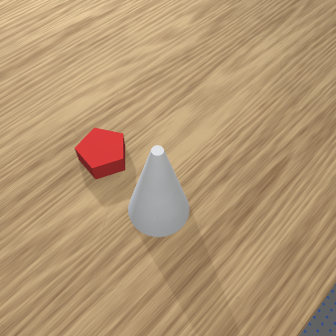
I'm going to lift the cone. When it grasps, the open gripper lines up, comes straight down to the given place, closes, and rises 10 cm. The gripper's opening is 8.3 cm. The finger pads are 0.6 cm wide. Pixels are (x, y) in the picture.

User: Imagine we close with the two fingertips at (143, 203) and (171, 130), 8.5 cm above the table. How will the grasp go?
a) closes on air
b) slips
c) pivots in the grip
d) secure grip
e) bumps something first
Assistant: d
